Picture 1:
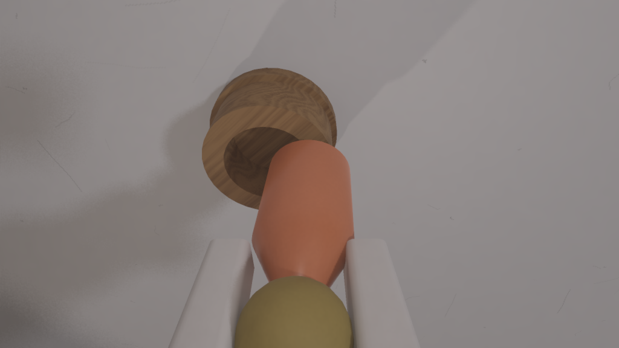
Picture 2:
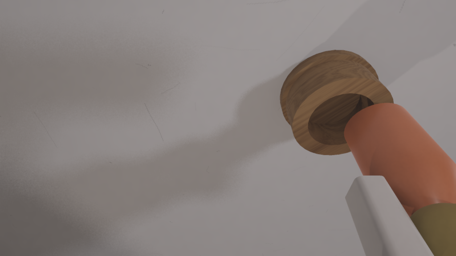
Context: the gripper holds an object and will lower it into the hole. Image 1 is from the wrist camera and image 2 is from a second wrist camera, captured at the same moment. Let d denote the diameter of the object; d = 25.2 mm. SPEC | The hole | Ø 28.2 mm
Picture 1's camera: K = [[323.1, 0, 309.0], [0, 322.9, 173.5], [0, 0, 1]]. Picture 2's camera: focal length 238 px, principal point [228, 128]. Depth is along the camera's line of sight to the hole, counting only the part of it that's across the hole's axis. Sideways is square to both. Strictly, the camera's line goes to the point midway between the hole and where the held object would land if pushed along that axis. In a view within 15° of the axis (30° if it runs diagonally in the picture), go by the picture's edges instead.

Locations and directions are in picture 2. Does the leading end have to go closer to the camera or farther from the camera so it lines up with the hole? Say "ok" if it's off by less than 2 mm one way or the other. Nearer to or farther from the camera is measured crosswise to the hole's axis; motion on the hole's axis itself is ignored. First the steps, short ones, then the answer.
Picture 2: leading end at [375, 127], hole at [341, 121]
Picture 1: leading end at [309, 172], hole at [267, 165]
Let g be the gap along the axis, d the offset away from picture 2's camera, and s the offset to the right in picture 2
s ≈ 9.8 mm
In picture 2 it looks 8.3 mm out along the axis: 0.69 g + 0.72 d - 0.05 s = 8.3
In picture 1 it looks 13.2 mm across the axis (right is positive): 0.81 d + 0.59 s = 13.2
Solving: g = 3.2 mm, d = 9.2 mm
=> Closer

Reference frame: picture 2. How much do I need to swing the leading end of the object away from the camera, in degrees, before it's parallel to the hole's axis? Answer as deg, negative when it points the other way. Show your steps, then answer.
If it were straight, the object would be seen about 48° from end-on
It's seen about 46° from end-on
Its rear end leans 48 - 46 = 2° closer to the camera, so its leading end points farther from the camera
=> -2

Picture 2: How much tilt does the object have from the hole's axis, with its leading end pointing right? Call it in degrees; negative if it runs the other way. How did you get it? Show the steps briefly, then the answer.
Leading end at [375, 127]
30 mm back along its center line: [413, 184]
If it were straight, that would be at [417, 184]
The difference has a component of 3.2 px left
At about 3.55 px/mm, that's 3.2 / 3.55 = 0.9 mm
Its rear end leans asin(0.9 / 30) = 2° that way, so its leading end points right
=> +2

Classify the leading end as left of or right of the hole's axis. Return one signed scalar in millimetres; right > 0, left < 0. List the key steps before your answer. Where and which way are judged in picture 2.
Leading end at [375, 127], hole at [341, 121]
Gap along the axis ≈ 3.1 mm
Pushed straight in, it lands at [371, 122]
Its miss has a component of 25.1 px right
Scale that way ≈ 2.55 px/mm
Offset = 25.1 / 2.55 = 9.8 mm
=> +9.8
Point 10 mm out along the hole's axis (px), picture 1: [263, 185]
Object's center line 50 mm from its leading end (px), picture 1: [294, 334]
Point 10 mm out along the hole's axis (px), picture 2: [349, 136]
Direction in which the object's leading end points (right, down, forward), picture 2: [0.06, -0.63, 0.78]
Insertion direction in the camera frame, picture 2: [0.02, -0.63, 0.78]
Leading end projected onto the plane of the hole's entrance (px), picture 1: [309, 166]
